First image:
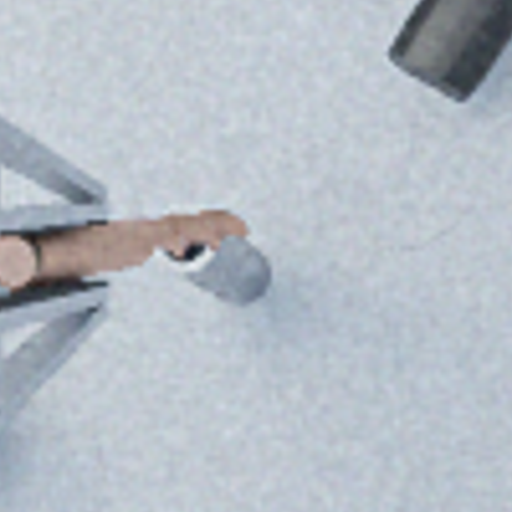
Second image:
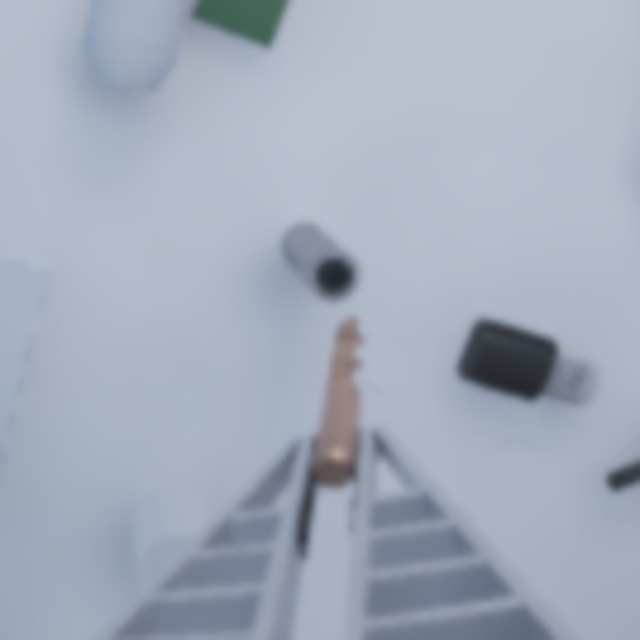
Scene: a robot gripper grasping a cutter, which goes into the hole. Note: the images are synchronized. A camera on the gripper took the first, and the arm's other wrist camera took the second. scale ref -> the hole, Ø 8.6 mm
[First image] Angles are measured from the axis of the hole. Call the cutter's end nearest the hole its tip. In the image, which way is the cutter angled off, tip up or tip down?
Tip up
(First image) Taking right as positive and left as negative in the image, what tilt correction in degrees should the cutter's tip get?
-3°
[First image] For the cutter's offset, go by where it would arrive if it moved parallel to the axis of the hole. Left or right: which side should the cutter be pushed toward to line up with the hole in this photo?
left
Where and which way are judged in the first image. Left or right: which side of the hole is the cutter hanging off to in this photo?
right
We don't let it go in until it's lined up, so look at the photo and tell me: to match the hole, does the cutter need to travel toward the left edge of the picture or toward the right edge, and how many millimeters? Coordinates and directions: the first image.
Toward the left edge, 10.3 mm
